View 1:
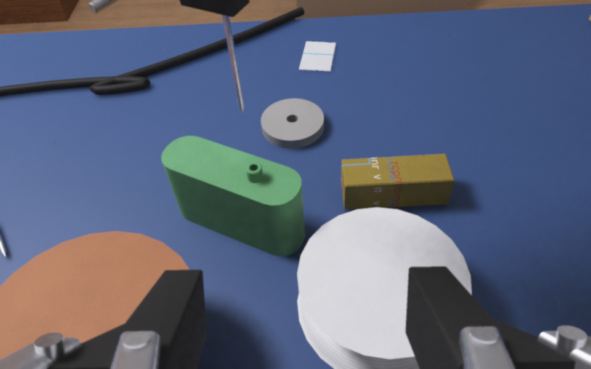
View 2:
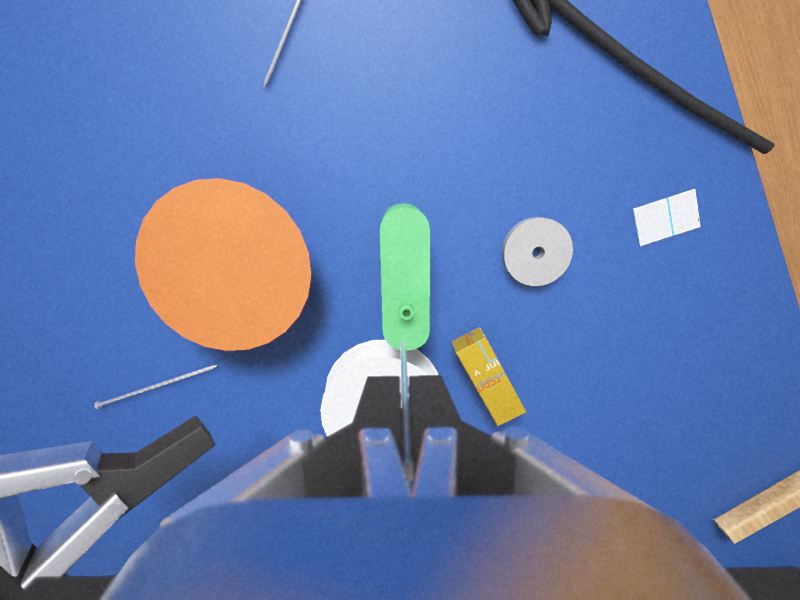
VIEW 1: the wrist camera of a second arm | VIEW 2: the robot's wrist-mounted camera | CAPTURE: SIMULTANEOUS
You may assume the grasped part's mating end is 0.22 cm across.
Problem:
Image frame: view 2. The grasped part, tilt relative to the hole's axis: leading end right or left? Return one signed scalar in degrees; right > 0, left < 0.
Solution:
0
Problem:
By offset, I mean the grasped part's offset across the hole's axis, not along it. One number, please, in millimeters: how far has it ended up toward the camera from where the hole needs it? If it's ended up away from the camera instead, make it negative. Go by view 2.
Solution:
-0.8 mm
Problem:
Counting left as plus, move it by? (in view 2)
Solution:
-2.3 mm
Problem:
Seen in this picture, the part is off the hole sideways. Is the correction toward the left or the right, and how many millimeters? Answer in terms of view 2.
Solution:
Toward the right, 2.3 mm
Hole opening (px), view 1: [253, 167]
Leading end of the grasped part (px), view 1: [242, 113]
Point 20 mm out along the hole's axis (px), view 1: [247, 132]
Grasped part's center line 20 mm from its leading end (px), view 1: [234, 68]
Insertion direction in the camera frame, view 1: [0.05, 0.66, 0.75]
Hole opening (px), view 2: [406, 313]
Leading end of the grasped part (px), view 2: [403, 340]
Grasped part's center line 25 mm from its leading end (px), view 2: [403, 367]
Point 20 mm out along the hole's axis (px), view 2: [407, 327]
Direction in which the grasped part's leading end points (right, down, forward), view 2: [0.01, -0.27, 0.96]
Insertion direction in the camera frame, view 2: [0.00, -0.27, 0.96]
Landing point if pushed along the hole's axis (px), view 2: [401, 315]
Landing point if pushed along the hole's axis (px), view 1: [252, 171]
